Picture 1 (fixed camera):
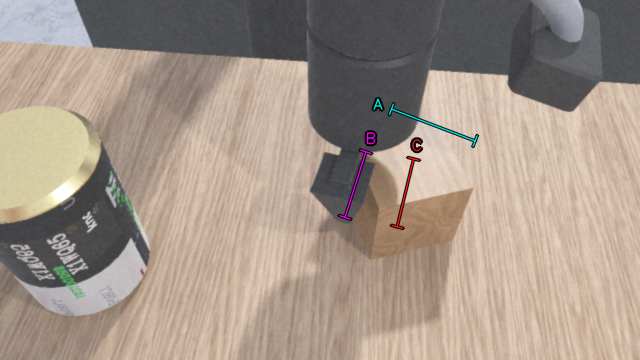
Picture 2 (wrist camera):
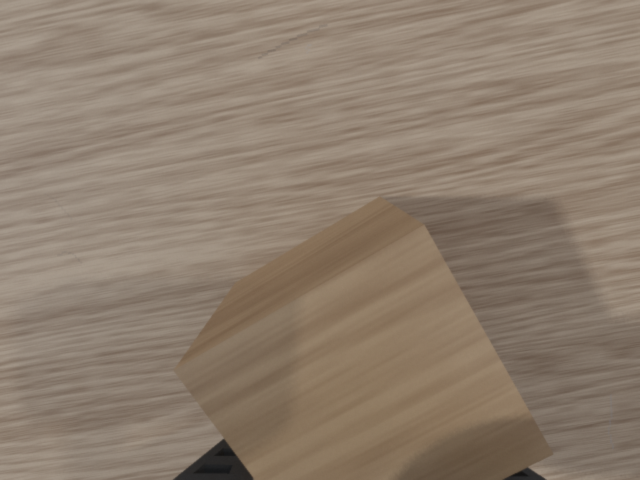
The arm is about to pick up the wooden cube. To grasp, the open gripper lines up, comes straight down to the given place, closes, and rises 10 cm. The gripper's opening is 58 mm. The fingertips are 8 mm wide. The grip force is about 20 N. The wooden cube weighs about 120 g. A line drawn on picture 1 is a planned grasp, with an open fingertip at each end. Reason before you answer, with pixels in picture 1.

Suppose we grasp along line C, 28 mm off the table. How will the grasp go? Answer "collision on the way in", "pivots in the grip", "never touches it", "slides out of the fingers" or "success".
Open fingertips: [397, 226] and [413, 158]
Way in: a finger hits the wooden cube at [395, 200].
Answer: collision on the way in
